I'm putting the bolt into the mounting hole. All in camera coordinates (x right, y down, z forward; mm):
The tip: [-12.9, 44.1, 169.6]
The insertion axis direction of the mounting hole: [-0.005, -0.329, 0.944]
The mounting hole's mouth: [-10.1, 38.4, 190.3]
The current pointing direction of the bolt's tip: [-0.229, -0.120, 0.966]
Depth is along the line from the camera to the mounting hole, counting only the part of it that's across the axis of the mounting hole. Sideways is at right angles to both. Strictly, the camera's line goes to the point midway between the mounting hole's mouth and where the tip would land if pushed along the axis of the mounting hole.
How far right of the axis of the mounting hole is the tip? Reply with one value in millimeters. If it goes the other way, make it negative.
-3
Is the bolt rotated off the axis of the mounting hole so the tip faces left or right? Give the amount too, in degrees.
Left, 12°
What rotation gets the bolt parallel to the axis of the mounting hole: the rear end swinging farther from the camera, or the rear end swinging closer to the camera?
Farther
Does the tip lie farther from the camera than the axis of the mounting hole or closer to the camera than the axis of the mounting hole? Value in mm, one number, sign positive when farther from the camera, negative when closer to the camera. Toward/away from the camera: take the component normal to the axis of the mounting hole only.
-1
